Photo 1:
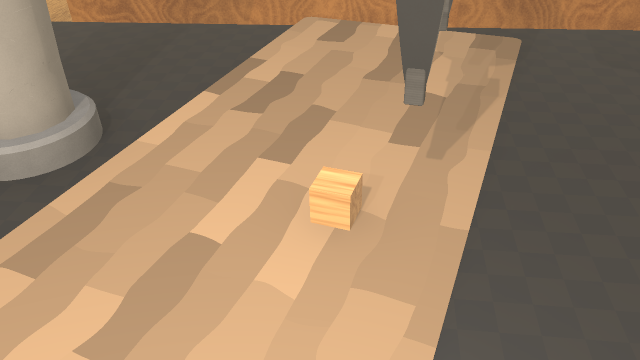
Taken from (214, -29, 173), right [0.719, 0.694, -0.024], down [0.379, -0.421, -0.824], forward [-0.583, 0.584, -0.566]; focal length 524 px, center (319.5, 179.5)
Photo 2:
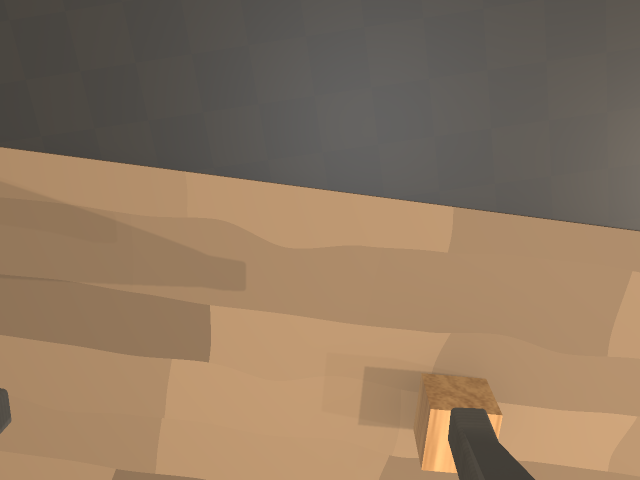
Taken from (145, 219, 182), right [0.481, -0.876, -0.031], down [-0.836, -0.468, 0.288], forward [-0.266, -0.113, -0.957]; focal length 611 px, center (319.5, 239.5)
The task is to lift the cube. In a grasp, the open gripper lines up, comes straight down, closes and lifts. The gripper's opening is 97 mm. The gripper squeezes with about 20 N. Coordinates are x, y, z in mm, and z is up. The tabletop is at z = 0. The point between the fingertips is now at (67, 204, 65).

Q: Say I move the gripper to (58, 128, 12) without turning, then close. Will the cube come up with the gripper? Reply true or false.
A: true
